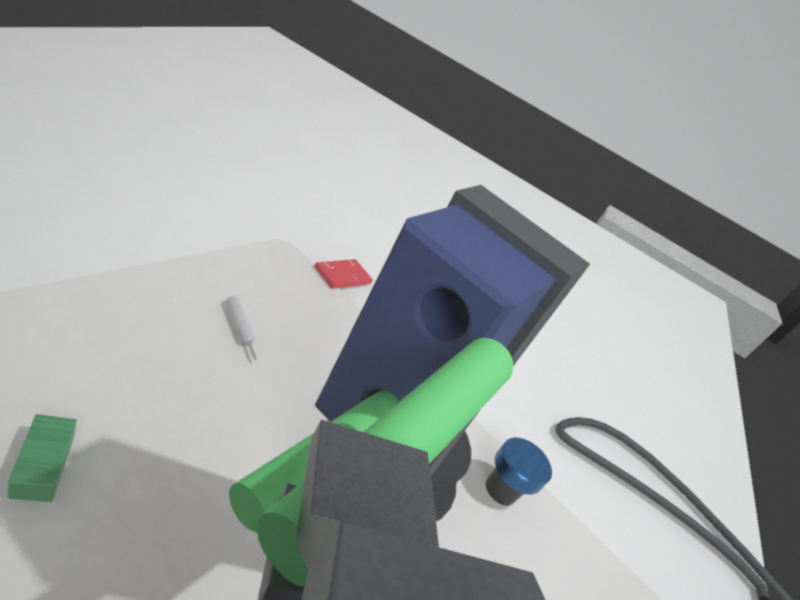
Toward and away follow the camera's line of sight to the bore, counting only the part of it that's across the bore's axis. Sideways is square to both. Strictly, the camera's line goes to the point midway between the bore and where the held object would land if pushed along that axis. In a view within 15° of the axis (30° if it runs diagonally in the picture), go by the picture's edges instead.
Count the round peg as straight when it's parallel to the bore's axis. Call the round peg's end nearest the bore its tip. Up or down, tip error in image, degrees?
Up 3°

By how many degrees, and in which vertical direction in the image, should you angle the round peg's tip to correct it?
3° down

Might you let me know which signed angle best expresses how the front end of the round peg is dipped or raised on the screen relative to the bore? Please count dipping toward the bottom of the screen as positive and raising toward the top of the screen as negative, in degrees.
-3°

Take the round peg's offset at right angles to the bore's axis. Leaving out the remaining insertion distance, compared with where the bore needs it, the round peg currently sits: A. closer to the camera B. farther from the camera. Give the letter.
A

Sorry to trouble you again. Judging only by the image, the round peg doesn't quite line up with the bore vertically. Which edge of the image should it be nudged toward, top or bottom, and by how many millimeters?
Top, 16.2 mm

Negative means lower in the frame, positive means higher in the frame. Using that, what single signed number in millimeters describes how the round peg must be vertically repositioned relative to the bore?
+16.2 mm
